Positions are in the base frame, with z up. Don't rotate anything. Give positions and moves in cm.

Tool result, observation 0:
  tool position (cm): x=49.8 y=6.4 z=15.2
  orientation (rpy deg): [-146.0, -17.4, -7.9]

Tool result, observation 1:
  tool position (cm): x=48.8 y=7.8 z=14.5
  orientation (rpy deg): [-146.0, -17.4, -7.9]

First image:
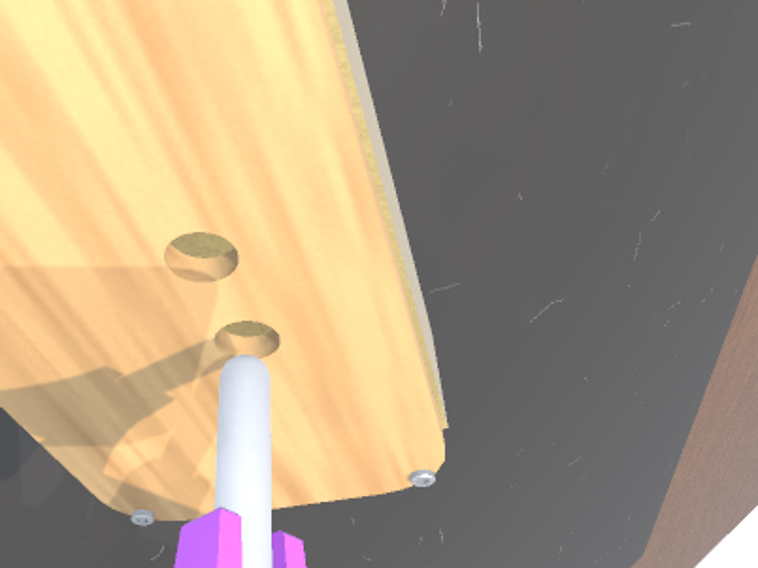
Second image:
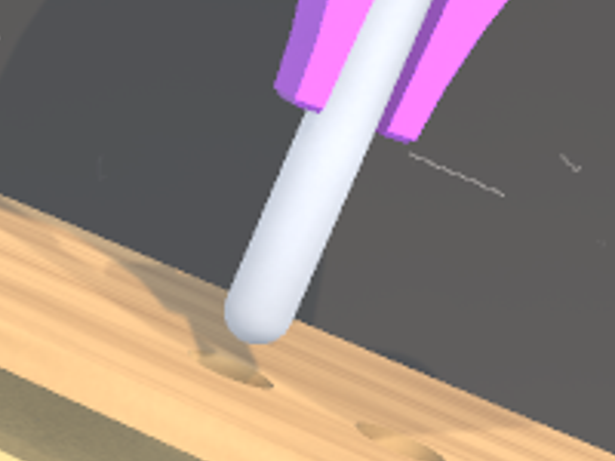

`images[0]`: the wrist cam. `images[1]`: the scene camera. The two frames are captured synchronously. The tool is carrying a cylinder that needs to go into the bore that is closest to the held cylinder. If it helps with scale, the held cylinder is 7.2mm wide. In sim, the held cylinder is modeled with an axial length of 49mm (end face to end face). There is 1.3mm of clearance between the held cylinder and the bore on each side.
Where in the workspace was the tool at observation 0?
x=49.8 y=6.4 z=15.2

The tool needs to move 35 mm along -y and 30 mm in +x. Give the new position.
x=51.8 y=4.3 z=14.5
